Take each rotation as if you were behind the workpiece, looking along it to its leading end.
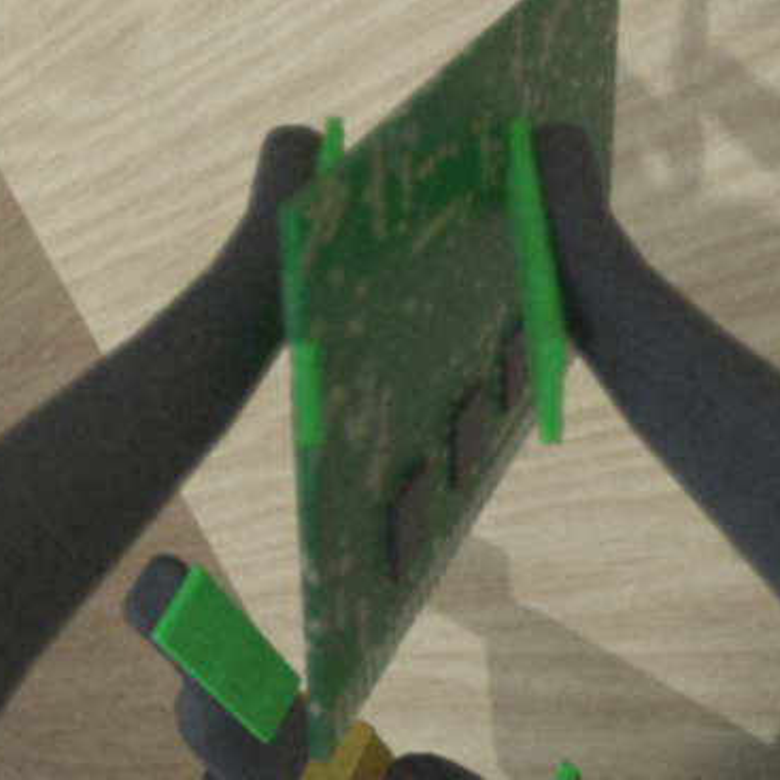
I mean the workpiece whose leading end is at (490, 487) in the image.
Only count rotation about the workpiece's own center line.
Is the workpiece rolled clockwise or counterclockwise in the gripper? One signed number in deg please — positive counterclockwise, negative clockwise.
-25

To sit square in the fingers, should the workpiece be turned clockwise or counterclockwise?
Counterclockwise
